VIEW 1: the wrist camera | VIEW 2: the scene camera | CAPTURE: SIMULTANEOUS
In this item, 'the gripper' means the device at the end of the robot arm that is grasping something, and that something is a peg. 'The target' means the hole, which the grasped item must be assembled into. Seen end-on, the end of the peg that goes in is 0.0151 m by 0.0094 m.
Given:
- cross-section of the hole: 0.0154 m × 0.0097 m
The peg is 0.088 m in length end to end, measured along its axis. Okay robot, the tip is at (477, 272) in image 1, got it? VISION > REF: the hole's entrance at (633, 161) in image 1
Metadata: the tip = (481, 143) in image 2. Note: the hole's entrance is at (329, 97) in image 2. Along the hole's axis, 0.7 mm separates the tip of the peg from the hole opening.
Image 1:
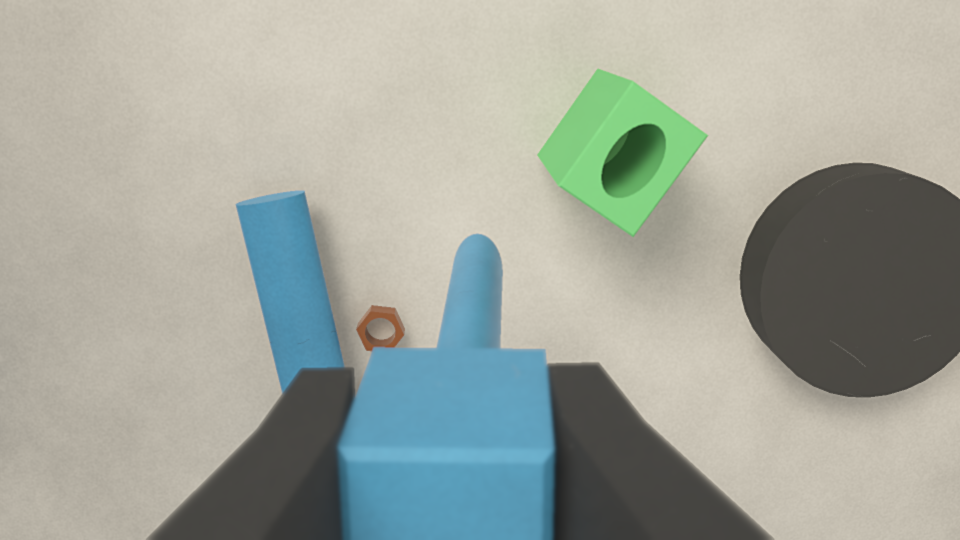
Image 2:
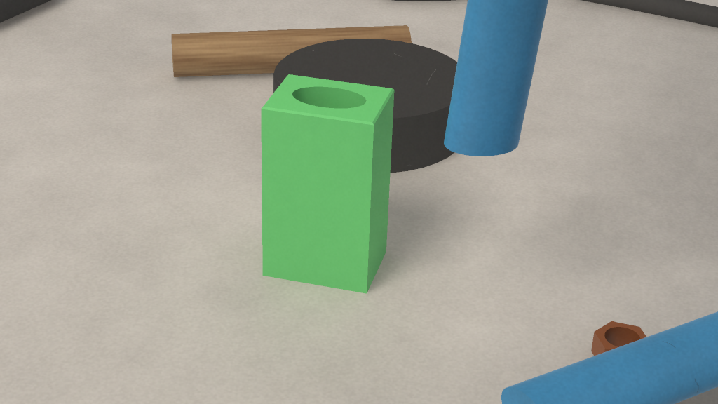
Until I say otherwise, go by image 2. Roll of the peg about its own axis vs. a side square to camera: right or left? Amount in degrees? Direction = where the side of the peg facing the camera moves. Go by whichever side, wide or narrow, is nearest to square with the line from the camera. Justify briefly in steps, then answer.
Across its tip, its midline runs from (445, 146) to (516, 139)
Square to the camera, that would run from (442, 136) to (520, 150)
So it's rolled about 30° right
So: right, 30 degrees
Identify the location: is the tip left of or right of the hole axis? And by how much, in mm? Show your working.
Tip at (481, 143), hole at (329, 97)
Gap along the axis ≈ 0.7 mm
Pushed straight in, it lands at (481, 146)
Its miss has a component of 154.2 px right
Scale that way ≈ 5.09 px/mm
Offset = 154.2 / 5.09 = 30.3 mm
So: right, 30.3 mm
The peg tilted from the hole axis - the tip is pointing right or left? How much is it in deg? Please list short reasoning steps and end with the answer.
Tip at (481, 143)
20 mm back along its center line: (499, 47)
If it were straight, that would be at (490, 44)
The difference has a component of 8.6 px right
At about 5.55 px/mm, that's 8.6 / 5.55 = 1.5 mm
Its back end leans asin(1.5 / 20) = 4° that way, so its tip points left
So: left, 4 degrees
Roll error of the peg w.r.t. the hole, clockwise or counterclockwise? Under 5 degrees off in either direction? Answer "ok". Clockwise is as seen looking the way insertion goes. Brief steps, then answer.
Across its tip, its midline runs from (445, 146) to (516, 139)
Matched to the hole, that would run from (443, 134) to (519, 151)
So it's rolled about 35° counterclockwise
So: counterclockwise
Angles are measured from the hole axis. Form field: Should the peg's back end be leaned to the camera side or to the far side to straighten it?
The back end should be leaned 3° to the far side.
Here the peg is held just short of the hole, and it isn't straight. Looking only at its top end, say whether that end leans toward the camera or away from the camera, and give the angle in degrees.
Toward the camera, 3°
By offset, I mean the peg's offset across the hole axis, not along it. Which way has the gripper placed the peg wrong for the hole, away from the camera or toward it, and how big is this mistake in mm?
Toward the camera, 18.4 mm.
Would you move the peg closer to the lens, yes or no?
No
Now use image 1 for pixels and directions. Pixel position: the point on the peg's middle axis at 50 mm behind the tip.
(464, 385)
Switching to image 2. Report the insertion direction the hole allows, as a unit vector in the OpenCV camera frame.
[-0.03, 0.87, 0.50]
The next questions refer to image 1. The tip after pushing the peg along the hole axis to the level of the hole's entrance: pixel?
(477, 271)
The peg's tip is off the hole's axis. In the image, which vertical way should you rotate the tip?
Down
